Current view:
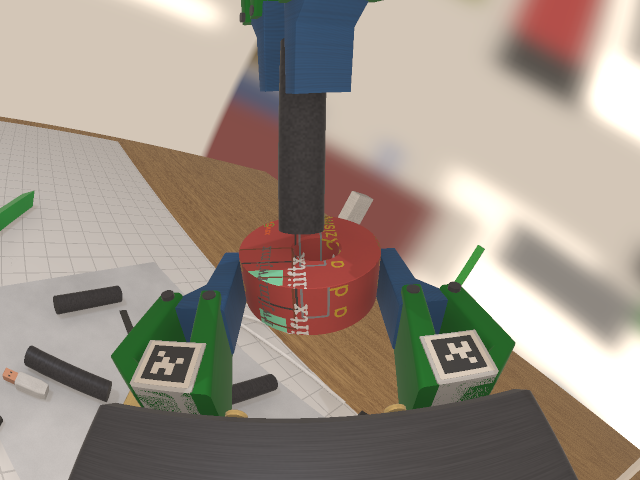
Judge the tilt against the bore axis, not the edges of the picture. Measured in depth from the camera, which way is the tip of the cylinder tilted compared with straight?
Toward the camera
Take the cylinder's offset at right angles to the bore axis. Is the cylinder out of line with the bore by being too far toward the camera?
No
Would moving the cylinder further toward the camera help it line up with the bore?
Yes
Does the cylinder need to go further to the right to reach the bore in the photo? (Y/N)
Y
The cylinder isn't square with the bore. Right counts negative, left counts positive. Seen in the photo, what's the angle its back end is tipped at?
-2°
